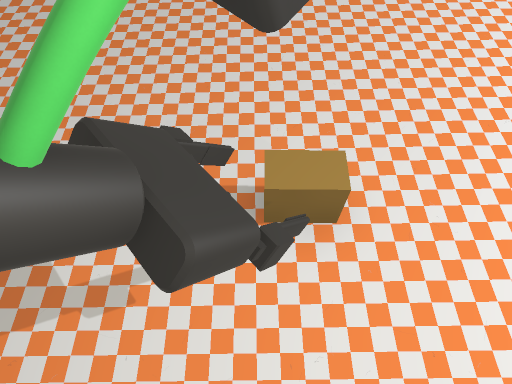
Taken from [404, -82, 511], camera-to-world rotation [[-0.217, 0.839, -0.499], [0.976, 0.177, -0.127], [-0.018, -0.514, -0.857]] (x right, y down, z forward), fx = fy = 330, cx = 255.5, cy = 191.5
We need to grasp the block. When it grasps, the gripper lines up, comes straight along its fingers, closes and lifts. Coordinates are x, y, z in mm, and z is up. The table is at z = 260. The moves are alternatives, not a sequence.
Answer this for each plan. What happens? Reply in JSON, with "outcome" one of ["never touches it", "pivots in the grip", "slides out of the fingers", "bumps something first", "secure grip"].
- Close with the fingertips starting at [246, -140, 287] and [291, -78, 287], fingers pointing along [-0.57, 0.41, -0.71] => {"outcome": "slides out of the fingers"}
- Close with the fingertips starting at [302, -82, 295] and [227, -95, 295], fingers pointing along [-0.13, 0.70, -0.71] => {"outcome": "secure grip"}
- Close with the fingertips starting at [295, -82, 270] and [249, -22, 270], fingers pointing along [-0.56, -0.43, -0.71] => {"outcome": "slides out of the fingers"}
